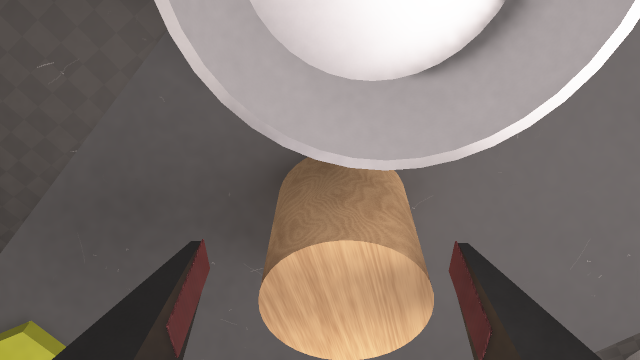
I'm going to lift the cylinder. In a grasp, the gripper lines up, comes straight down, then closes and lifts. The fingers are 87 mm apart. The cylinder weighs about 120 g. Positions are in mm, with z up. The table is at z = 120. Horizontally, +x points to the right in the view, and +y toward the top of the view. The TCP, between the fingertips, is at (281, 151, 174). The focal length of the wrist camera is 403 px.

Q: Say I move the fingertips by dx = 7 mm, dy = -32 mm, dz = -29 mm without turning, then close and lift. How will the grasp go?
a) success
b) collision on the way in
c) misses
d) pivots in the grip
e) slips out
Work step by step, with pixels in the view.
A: Open fingertips: (249, 264) and (438, 265)
Their height above the table: 25 mm
Way in: clear.
The fingers overlap it by 38 mm from their tips.
Width at the pads: 60 mm
Once gripped, the pads press on it about 5° from head-on.
Weight: about 120 g
Center of mass: (343, 248), 16 mm horizontally from the middle of where it's gripped
The pads can hold that.
Answer: a

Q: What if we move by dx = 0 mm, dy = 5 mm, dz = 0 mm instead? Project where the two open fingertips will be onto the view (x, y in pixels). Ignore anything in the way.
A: (205, 243) and (453, 245)

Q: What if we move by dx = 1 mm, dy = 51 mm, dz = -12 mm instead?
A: (196, 108) and (472, 107)

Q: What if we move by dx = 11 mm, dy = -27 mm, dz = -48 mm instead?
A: (263, 228) and (440, 229)

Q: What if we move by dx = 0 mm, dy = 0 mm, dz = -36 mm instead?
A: (228, 197) and (430, 198)

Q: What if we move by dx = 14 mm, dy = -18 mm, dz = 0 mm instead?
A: (250, 289) and (481, 292)

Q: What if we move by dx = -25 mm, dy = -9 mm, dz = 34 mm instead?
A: (100, 352) and (391, 357)

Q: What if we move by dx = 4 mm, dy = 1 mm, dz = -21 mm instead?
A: (229, 217) and (448, 218)
